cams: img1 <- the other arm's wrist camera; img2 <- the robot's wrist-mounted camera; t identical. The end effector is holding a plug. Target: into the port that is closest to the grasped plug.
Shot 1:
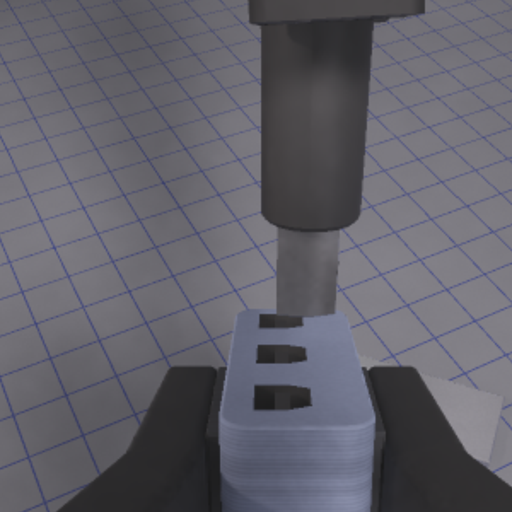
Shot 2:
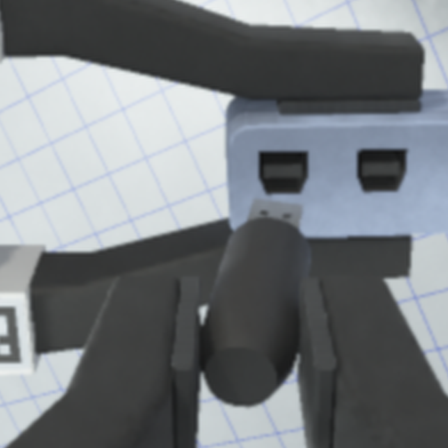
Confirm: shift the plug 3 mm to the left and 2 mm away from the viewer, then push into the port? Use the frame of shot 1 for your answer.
No. Swing the plug's tail end 9.2 degrees away from the viewer, pivoting on its tip. Roll it 5.9 degrees anticlockwise, as seen from its tail end. Then make that move, and slide it straight in.

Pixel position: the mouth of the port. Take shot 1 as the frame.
x=282, y=396

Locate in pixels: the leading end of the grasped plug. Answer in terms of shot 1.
x=307, y=303

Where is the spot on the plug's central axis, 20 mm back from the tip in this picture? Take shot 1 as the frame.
x=312, y=149

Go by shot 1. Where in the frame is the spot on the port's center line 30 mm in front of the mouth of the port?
x=283, y=176

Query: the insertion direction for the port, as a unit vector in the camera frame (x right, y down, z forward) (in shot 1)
[0.00, 0.93, 0.36]

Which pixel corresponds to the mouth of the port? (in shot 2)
x=283, y=172

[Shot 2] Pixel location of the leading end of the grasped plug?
x=276, y=221

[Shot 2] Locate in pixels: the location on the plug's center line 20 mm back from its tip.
x=263, y=276

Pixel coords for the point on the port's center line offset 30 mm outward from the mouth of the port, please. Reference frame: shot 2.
x=299, y=242

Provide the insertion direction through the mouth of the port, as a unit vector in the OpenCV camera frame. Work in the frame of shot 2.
[-0.03, -0.41, 0.91]

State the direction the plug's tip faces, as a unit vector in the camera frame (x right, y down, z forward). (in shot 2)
[0.13, -0.42, 0.90]

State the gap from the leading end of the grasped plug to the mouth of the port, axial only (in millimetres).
14

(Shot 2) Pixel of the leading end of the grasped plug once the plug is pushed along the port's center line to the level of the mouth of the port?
x=270, y=190

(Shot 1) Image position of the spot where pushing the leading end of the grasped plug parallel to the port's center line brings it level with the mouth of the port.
x=306, y=403
